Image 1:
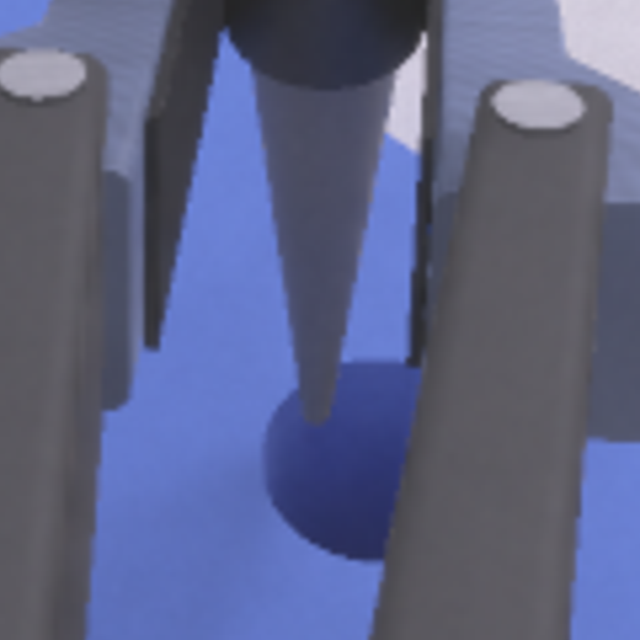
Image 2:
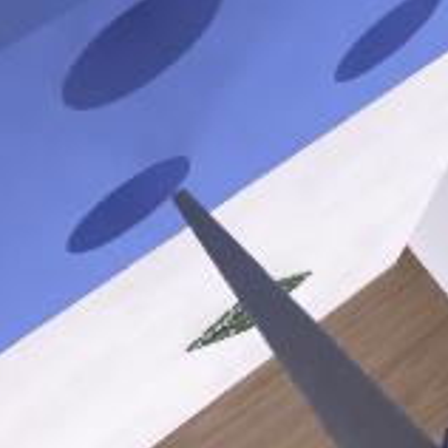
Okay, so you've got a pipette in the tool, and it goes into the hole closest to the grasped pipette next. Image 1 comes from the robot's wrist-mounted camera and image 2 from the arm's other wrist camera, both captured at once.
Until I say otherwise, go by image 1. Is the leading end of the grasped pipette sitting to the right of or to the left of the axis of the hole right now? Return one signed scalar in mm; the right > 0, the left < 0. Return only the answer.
-5

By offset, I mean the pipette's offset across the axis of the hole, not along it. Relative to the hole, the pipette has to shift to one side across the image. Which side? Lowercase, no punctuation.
right
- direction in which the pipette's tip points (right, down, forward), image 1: [-0.04, 0.76, 0.65]
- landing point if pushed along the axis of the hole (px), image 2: (165, 178)
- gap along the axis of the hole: 2 mm

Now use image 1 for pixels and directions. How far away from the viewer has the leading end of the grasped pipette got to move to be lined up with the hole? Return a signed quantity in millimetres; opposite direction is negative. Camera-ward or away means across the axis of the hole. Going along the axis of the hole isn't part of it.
-2
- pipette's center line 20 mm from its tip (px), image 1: (320, 250)
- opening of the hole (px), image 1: (378, 457)
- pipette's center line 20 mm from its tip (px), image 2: (282, 322)
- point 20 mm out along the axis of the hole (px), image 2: (234, 335)
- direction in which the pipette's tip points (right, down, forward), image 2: [-0.63, -0.78, -0.01]
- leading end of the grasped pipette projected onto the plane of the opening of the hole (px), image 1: (315, 431)
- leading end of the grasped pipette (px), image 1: (316, 413)
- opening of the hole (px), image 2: (129, 205)
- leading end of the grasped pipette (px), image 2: (177, 193)
